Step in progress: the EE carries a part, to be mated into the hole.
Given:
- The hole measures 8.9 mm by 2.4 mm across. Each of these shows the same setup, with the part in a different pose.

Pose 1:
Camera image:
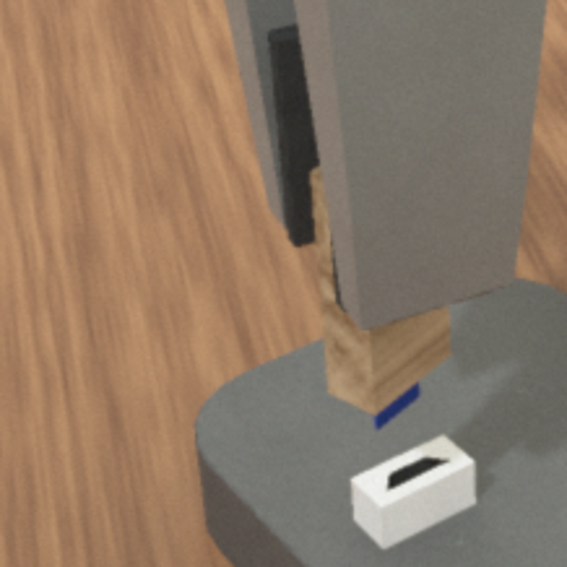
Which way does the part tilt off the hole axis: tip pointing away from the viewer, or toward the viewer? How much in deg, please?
0 deg
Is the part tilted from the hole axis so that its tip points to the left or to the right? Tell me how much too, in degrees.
0 deg
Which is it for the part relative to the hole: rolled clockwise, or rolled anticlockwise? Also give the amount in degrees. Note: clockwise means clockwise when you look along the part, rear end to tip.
16 deg anticlockwise
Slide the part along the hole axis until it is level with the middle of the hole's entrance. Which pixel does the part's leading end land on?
(397, 493)
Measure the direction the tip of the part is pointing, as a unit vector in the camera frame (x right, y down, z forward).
[0.04, 0.84, 0.54]

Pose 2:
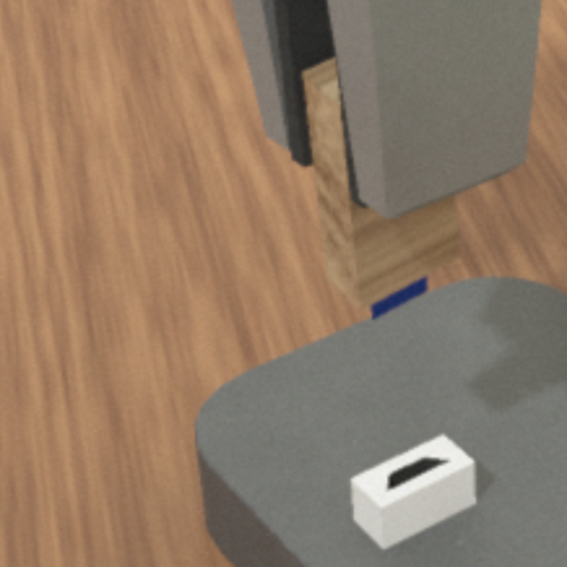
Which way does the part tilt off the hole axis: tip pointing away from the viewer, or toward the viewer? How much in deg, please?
9 deg away
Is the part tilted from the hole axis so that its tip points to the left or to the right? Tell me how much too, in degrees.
1 deg right
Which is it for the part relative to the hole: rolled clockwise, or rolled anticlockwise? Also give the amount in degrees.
0 deg
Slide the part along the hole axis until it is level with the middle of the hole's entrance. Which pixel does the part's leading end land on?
(404, 459)
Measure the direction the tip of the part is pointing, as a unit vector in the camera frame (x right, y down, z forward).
[0.05, 0.74, 0.67]
